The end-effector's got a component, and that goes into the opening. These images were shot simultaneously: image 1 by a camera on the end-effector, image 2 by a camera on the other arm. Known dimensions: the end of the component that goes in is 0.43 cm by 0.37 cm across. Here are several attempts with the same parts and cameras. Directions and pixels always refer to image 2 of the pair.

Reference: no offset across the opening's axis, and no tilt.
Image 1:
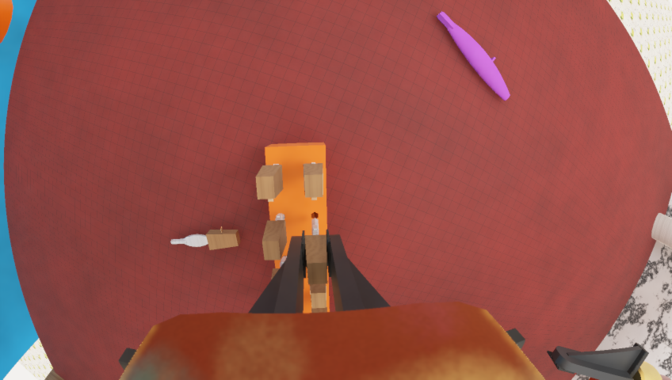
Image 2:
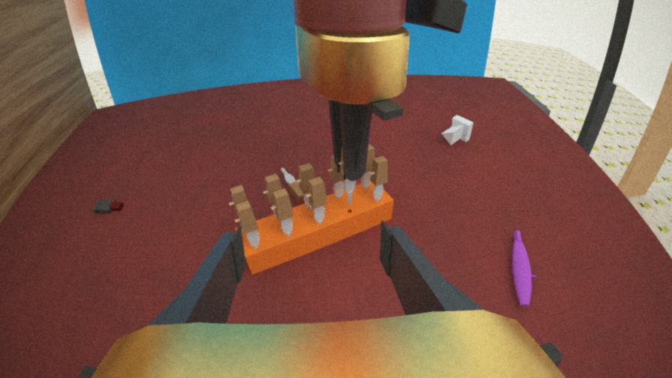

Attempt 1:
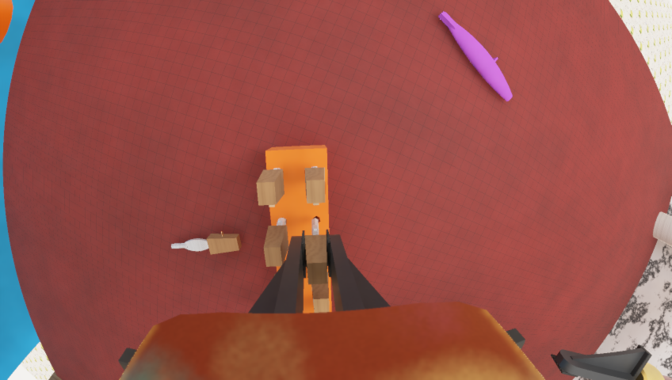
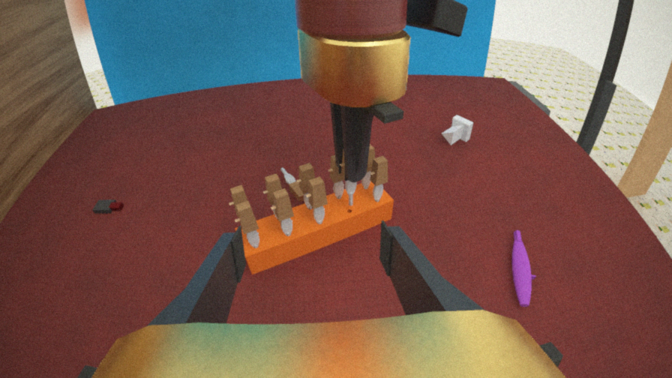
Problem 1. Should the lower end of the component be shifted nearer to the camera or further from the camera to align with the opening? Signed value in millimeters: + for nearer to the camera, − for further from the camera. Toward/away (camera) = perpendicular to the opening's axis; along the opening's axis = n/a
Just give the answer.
+1.7
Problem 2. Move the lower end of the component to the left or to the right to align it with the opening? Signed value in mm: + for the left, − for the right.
+1.0
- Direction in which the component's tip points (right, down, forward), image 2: [0.02, 0.76, 0.65]

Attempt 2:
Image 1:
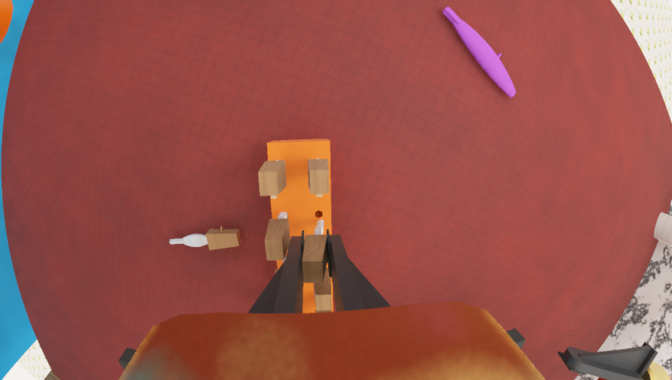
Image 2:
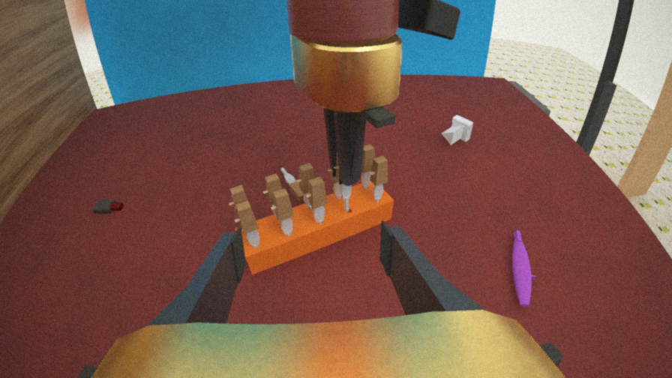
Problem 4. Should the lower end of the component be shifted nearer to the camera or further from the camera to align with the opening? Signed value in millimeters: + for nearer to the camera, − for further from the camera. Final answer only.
-2.7
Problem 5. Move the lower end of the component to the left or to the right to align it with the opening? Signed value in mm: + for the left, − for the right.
-2.6
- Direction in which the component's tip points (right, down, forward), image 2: [0.04, 0.81, 0.58]

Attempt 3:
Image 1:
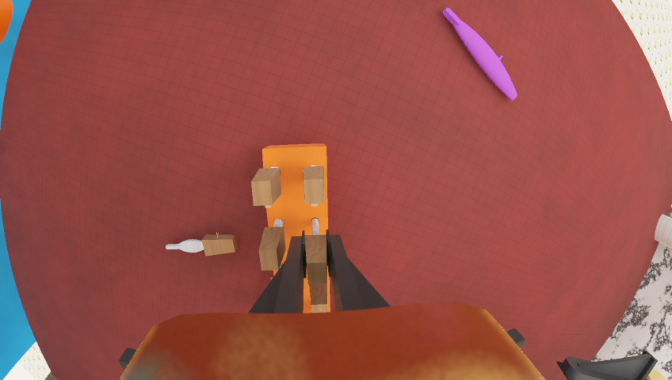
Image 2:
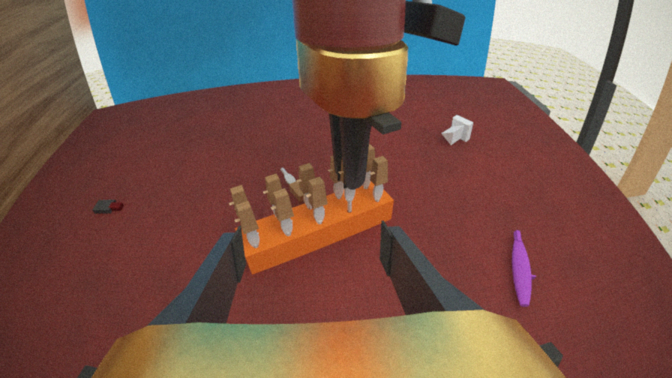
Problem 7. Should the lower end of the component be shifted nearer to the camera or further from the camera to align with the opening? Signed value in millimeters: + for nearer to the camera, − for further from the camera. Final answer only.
0.0
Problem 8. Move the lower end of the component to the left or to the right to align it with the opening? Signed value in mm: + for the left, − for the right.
+0.1
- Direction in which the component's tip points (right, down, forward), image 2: [0.02, 0.76, 0.65]

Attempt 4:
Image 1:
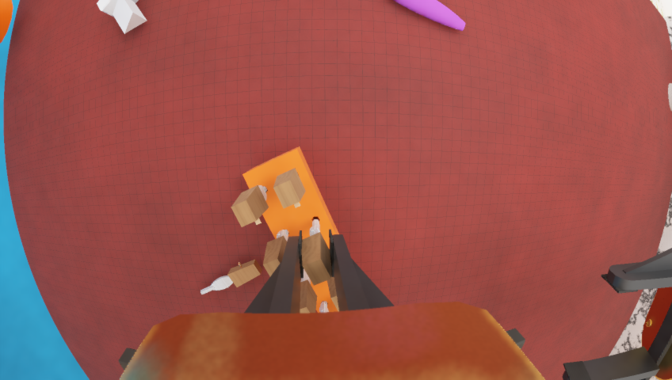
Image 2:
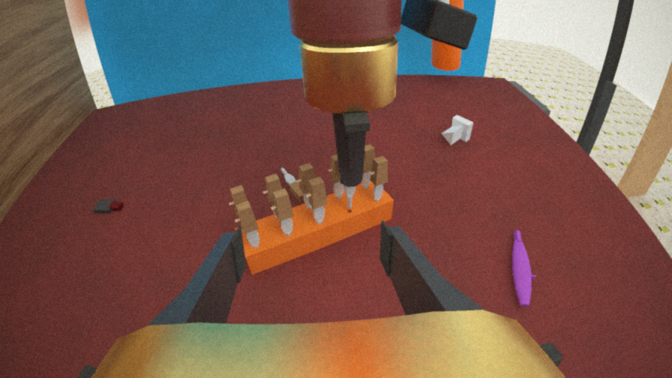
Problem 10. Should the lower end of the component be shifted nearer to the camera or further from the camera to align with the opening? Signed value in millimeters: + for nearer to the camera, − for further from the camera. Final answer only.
-0.1
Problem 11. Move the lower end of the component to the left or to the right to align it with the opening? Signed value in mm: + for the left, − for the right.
+0.2
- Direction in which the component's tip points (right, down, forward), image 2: [0.02, 0.76, 0.65]
